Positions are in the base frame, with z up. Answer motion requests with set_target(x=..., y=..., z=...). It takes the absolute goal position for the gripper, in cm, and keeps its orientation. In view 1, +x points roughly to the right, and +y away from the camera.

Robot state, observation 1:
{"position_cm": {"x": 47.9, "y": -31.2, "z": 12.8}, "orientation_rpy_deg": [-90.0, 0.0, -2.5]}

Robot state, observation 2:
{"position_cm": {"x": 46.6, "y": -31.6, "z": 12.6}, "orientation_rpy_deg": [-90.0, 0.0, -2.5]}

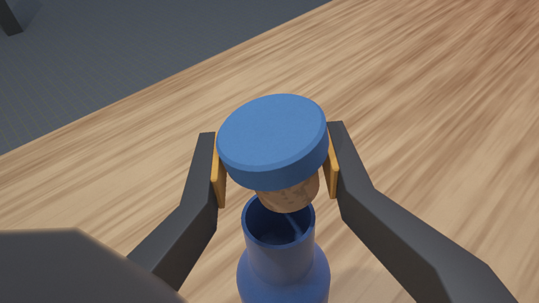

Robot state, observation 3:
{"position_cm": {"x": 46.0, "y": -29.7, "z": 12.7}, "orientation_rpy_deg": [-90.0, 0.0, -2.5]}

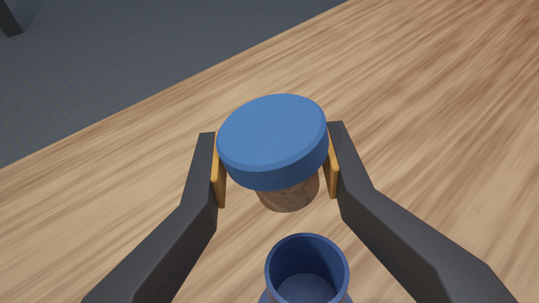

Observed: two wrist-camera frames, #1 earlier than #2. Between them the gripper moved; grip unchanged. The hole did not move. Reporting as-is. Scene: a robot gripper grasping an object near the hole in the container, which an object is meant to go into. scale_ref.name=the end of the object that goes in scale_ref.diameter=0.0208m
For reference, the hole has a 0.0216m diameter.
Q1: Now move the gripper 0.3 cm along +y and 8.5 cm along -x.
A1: set_target(x=37.5, y=-29.4, z=12.7)
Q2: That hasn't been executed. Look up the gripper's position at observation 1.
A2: {"x": 47.9, "y": -31.2, "z": 12.8}
